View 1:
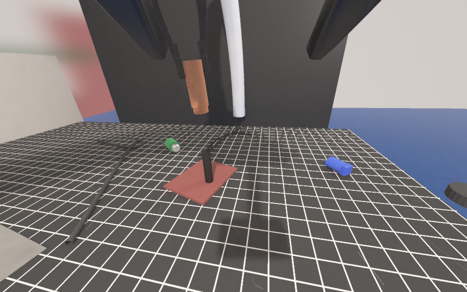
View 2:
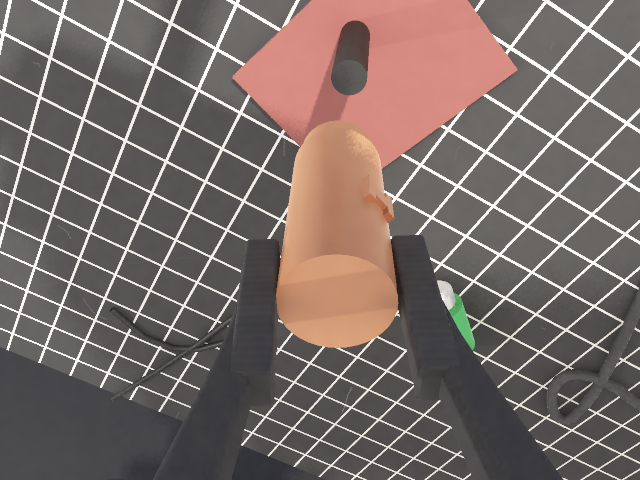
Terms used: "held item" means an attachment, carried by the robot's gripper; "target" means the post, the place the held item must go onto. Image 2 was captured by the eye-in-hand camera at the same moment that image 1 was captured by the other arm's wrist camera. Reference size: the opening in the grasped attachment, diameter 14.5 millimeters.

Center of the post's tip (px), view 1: x=205, y=151
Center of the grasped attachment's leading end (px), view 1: x=201, y=112
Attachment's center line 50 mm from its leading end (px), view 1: x=194, y=73
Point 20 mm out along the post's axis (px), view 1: x=204, y=139
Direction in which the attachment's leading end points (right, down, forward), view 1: [0.09, 0.89, 0.44]
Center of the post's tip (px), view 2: x=349, y=77
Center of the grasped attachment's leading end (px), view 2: x=337, y=153
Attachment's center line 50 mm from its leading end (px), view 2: x=336, y=259
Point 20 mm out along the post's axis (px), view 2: x=346, y=98
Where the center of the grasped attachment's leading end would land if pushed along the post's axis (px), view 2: x=348, y=78
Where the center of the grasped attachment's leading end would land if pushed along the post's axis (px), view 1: x=206, y=151
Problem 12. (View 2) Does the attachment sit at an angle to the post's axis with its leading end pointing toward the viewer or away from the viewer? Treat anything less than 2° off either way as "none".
none
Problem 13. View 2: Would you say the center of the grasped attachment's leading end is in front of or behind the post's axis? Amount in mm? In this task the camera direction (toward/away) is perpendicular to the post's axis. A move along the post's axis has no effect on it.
Behind, 0.4 mm
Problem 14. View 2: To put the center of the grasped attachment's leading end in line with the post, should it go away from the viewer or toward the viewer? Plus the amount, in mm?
Toward, 0.4 mm
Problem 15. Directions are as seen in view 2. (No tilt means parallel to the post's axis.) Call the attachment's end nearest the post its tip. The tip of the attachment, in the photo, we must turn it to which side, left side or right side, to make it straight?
right
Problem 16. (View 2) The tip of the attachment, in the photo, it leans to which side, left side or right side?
left
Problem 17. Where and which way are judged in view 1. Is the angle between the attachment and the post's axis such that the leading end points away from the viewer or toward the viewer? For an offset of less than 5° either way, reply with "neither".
neither
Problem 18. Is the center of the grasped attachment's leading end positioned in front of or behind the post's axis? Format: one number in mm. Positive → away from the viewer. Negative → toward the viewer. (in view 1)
0.4
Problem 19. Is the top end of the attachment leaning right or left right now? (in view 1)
Left
